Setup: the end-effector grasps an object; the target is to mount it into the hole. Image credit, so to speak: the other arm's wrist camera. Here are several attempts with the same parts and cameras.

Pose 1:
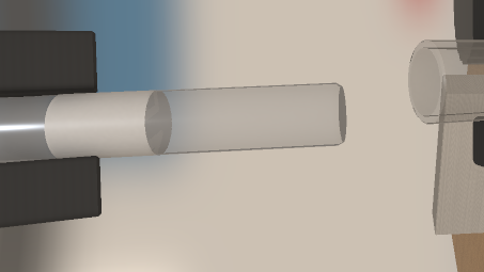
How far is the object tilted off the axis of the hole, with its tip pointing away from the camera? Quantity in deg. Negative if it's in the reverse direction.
-26.1
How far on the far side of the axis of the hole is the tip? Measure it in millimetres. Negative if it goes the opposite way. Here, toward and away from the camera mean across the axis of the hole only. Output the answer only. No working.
+7.5

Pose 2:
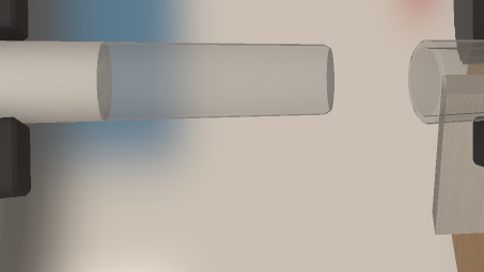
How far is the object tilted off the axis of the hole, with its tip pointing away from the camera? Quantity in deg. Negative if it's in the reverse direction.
-10.7
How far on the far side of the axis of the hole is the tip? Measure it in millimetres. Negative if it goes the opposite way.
-4.0

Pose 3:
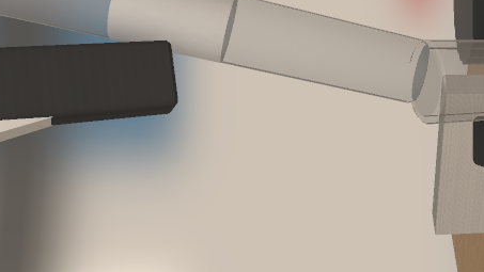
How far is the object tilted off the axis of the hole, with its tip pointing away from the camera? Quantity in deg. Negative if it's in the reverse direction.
-13.3
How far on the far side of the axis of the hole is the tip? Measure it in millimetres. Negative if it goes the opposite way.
-3.5

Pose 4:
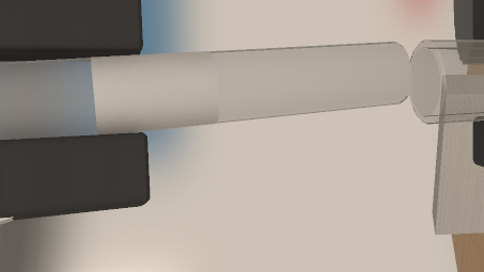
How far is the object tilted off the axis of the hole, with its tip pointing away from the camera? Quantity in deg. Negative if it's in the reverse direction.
-0.3
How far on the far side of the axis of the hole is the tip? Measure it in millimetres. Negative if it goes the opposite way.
+2.5

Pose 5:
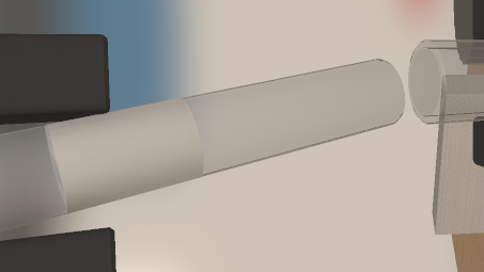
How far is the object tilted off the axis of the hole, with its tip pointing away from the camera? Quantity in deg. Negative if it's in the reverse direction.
+6.1
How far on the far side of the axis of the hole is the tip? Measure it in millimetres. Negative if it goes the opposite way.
-4.8
